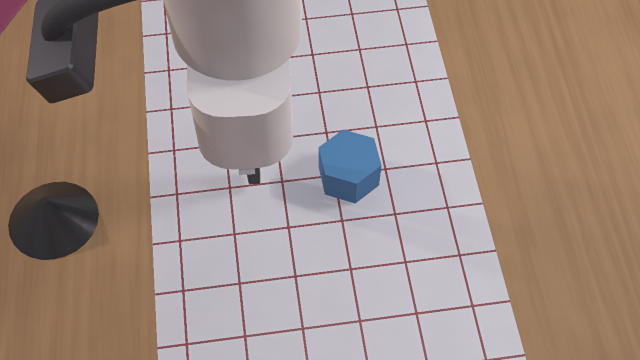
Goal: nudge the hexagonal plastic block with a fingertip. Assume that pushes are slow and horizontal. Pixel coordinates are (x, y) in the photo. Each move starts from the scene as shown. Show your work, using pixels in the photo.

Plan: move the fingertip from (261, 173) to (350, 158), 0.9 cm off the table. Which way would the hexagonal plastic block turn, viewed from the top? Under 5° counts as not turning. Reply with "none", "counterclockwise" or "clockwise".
Center of mass: (349, 166)
Looking along the push, its line passes 0.9 cm left of the center of mass.
Pushing on the left turns it clockwise.
Answer: clockwise

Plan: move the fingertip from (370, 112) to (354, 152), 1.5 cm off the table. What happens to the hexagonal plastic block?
Center of mass: (349, 166)
The line of the push goes through the center of mass.
That leaves almost no lever to turn it.
Answer: It slides along with almost no turn.

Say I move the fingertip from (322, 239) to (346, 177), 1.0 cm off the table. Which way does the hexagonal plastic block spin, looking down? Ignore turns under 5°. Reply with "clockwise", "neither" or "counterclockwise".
Center of mass: (349, 166)
The line of the push goes through the center of mass.
That leaves almost no lever to turn it.
Answer: neither

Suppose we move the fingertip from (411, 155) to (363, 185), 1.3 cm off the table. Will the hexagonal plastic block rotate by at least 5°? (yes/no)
Center of mass: (349, 166)
Looking along the push, its line passes 1.8 cm left of the center of mass.
Pushing on the left turns it clockwise.
Answer: yes

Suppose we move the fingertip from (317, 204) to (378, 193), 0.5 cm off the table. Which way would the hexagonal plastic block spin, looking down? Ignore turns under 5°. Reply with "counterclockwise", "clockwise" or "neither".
Center of mass: (349, 166)
Looking along the push, its line passes 2.1 cm right of the center of mass.
Pushing on the right turns it counterclockwise.
Answer: counterclockwise
